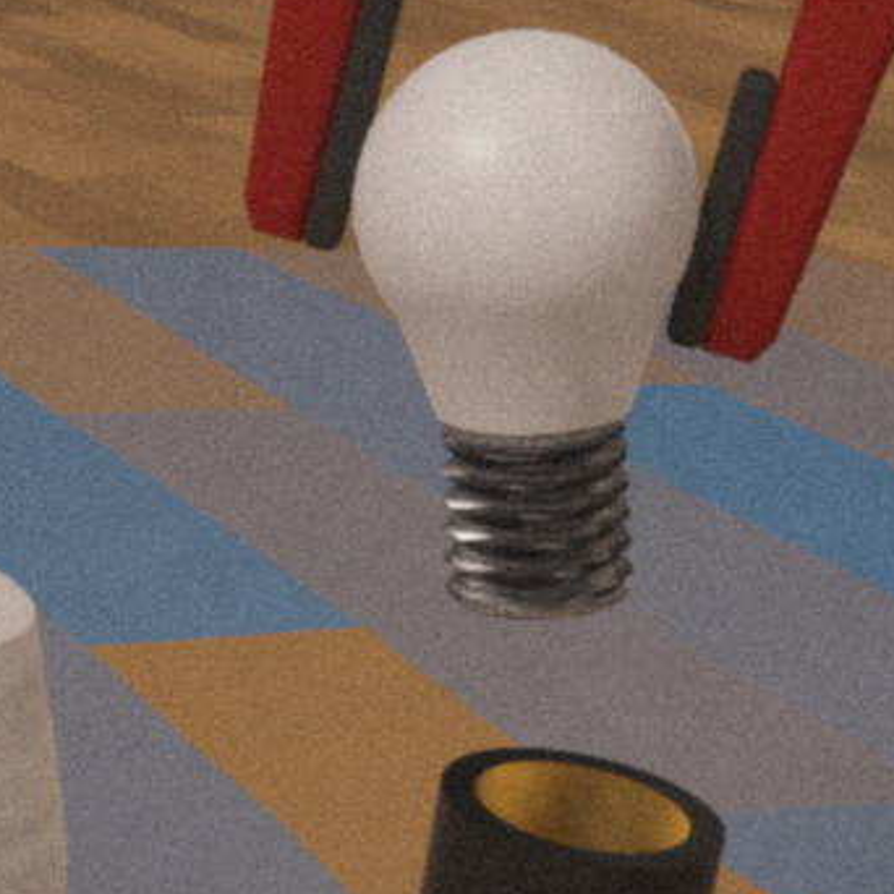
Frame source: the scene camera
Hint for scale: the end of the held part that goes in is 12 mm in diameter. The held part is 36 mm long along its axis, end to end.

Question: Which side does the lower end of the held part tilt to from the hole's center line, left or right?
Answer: Right
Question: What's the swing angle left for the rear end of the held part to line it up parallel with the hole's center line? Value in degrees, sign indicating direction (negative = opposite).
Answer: -12
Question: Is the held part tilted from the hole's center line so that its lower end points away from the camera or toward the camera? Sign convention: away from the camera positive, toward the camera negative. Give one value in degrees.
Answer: 0
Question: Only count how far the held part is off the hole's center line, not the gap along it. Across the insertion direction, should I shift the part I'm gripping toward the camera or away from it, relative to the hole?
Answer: I should shift it toward the camera.
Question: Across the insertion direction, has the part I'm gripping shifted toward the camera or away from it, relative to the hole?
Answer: It has shifted away from the camera.
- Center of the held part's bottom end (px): (539, 593)
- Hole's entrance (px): (582, 805)
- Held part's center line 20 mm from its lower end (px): (528, 285)
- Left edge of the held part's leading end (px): (448, 593)
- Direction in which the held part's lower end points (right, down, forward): [0.07, 0.97, 0.22]
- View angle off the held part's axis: 72°
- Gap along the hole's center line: 12.4 mm
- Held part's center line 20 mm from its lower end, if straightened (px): (596, 291)
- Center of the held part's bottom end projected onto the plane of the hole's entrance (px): (505, 772)
